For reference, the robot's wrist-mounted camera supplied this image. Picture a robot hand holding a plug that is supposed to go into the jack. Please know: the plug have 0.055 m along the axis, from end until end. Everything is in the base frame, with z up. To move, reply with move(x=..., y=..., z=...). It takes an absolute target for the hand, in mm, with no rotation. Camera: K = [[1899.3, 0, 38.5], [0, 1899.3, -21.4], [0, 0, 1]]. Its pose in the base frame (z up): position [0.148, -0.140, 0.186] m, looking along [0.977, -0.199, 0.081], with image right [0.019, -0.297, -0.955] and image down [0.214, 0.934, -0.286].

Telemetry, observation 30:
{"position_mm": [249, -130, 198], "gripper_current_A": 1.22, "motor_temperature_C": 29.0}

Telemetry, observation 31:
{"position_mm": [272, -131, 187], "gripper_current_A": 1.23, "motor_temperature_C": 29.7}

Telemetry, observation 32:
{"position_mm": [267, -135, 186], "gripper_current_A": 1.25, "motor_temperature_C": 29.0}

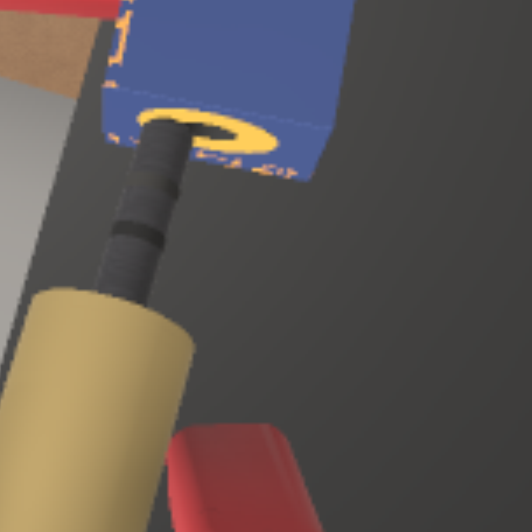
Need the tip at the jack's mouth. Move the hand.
move(x=274, y=-137, z=183)

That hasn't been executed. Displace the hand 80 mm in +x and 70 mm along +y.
move(x=347, y=-65, z=186)

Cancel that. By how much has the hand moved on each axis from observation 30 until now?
[18, -5, -12]
